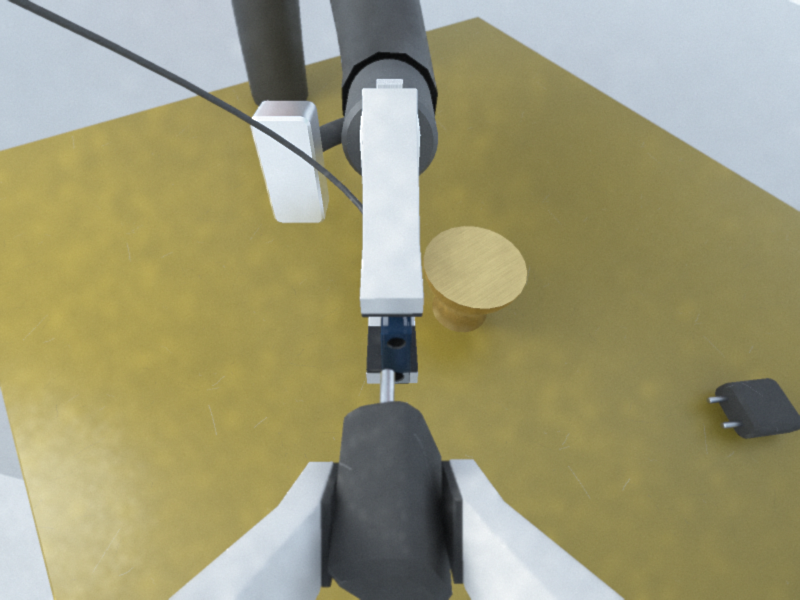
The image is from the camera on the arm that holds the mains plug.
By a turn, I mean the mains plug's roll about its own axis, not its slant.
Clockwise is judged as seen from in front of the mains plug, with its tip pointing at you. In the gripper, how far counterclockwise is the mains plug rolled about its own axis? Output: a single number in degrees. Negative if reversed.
-16

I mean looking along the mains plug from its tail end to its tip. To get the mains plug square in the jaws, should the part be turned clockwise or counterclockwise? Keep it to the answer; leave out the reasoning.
Clockwise

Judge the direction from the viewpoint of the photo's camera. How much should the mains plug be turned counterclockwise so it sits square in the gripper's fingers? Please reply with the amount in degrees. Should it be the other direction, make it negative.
-16
